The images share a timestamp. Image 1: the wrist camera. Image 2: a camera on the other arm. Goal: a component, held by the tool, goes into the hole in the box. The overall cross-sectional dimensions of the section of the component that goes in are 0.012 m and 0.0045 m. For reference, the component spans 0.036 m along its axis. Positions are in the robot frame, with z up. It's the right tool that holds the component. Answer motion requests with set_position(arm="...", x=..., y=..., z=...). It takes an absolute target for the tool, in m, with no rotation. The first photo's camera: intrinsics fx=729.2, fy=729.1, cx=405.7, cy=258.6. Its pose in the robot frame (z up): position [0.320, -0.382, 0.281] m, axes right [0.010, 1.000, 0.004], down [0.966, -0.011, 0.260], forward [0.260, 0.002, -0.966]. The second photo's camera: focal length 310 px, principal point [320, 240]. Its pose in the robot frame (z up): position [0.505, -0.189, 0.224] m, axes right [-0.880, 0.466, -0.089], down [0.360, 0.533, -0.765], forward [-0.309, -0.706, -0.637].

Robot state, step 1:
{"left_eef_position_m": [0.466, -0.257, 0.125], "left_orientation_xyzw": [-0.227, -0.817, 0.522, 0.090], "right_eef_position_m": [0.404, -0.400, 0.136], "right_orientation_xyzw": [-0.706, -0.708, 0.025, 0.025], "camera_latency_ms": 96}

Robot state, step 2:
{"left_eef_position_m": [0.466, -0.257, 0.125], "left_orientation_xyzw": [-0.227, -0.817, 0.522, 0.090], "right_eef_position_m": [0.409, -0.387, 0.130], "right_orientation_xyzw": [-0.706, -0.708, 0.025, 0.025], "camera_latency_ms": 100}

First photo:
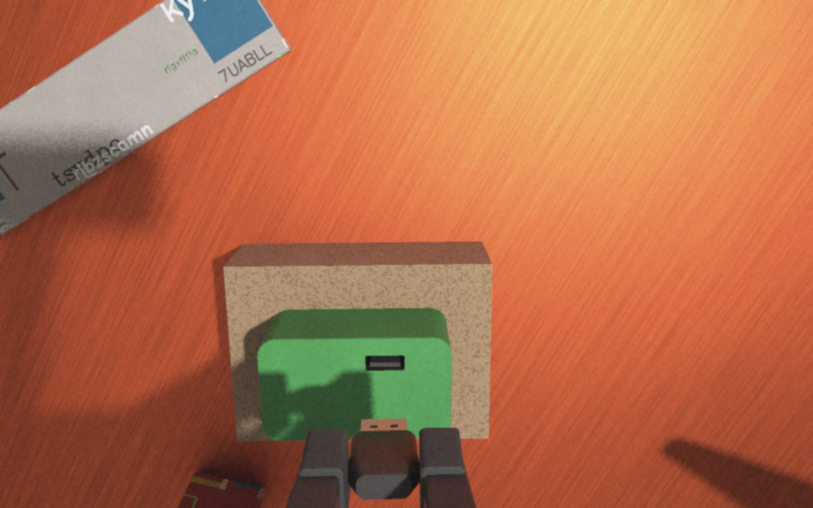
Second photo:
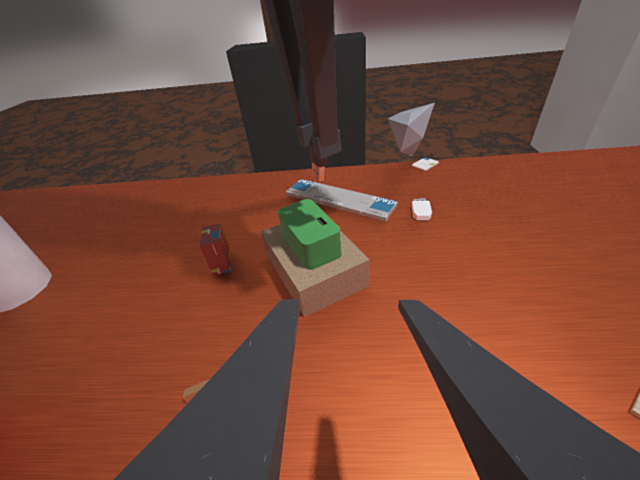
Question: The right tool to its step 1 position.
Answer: set_position(arm="right", x=0.404, y=-0.400, z=0.136)
